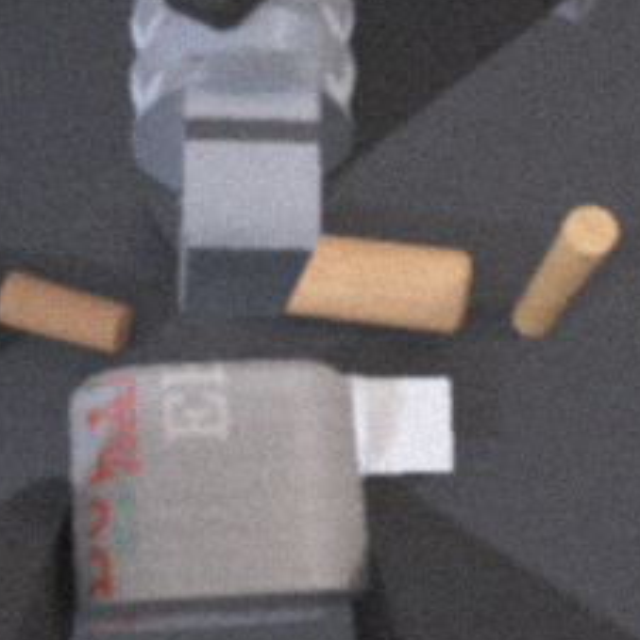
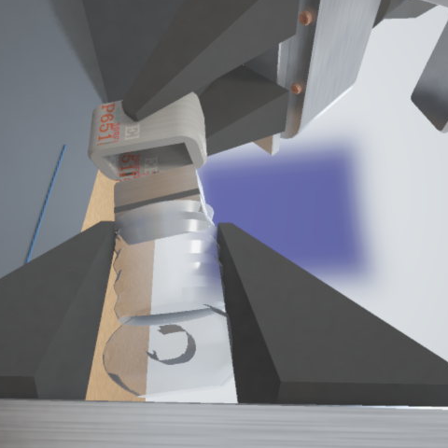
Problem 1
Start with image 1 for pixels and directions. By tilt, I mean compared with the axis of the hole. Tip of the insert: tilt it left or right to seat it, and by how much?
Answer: Right by 4°

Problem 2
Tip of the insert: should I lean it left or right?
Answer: Right.

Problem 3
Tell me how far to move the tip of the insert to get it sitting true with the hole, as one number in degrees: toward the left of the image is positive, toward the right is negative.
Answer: -4°

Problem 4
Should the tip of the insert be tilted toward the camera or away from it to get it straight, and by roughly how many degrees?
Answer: Toward the camera, 6°

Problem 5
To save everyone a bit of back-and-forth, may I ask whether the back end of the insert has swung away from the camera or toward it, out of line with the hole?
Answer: Toward

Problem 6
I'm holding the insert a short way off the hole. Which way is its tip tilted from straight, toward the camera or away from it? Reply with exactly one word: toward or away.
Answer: away

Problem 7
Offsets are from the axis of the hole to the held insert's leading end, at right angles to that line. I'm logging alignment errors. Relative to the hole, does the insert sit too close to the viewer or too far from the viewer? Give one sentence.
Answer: It sits too close to the viewer.

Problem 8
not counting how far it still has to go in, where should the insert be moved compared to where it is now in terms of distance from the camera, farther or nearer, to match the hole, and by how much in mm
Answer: farther, 5.0 mm

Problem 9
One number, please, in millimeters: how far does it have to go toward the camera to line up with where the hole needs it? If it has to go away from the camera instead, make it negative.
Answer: -5.0 mm

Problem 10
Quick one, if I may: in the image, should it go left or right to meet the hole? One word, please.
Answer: left

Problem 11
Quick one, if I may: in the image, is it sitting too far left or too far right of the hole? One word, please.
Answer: right

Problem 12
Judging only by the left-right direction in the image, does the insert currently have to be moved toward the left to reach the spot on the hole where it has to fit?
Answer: Yes
